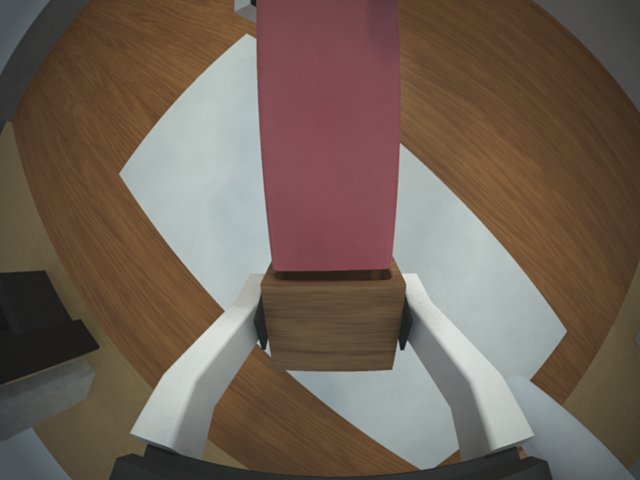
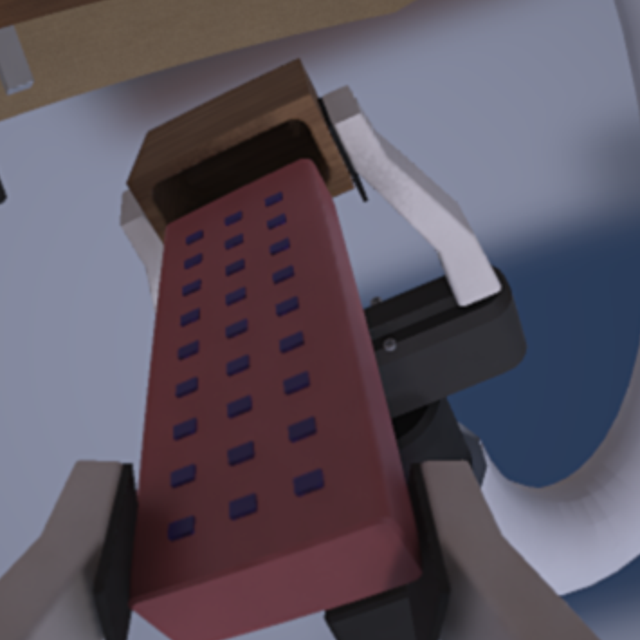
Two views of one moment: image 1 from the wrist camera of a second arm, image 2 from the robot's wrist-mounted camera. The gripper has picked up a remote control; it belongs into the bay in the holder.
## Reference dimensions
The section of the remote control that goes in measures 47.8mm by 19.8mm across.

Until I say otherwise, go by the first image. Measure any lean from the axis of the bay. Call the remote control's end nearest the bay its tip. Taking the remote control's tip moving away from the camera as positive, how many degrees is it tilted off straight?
5°

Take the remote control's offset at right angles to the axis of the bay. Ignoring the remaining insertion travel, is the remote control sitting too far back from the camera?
No.

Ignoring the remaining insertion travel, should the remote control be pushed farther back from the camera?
Yes.

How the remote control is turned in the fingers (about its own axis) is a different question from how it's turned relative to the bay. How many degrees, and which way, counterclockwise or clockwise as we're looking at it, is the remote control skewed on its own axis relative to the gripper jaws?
27 degrees counterclockwise

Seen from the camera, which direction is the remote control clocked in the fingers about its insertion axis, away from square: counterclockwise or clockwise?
counterclockwise
